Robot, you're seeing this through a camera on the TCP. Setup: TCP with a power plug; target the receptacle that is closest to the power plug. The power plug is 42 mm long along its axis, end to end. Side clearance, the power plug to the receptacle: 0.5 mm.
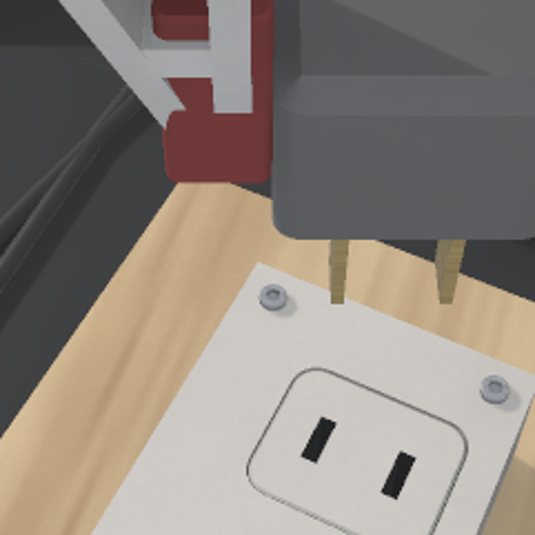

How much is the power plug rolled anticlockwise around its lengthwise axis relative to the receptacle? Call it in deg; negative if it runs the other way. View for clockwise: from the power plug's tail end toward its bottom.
26.5
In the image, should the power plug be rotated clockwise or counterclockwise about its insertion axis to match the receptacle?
clockwise
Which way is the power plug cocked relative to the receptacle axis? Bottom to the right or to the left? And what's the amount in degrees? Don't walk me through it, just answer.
0.0 degrees
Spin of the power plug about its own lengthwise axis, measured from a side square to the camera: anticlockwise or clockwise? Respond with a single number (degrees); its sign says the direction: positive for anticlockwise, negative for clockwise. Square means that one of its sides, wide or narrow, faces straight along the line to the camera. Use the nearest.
10.2
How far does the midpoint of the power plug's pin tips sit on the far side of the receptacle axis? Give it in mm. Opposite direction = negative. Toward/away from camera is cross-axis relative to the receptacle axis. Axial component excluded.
0.5
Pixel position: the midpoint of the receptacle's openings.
(358, 457)
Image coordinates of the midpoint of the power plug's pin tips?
(389, 283)
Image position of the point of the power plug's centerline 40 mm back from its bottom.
(423, 42)
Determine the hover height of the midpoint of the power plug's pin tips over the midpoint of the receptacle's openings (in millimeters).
44.5 mm
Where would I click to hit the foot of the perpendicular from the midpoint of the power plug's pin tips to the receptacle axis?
(380, 285)
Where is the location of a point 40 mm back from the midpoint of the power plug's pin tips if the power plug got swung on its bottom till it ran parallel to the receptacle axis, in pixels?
(423, 42)
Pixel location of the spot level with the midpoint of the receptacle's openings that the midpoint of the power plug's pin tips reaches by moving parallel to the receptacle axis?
(365, 455)
